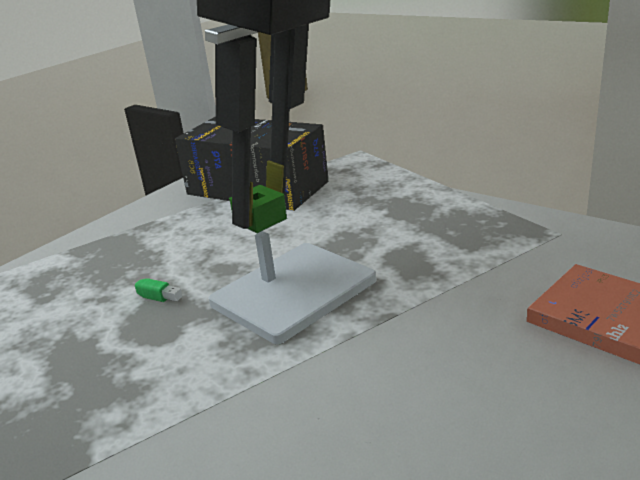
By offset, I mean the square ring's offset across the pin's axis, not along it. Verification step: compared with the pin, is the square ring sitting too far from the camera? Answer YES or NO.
NO

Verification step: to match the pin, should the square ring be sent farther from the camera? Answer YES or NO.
YES

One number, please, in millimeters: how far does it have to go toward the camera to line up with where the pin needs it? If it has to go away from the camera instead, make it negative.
-7 mm

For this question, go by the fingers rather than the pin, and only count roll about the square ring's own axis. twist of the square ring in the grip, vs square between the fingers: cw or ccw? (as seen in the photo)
cw

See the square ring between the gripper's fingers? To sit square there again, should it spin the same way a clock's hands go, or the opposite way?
It should spin the opposite way to a clock's hands, by 14.8°.
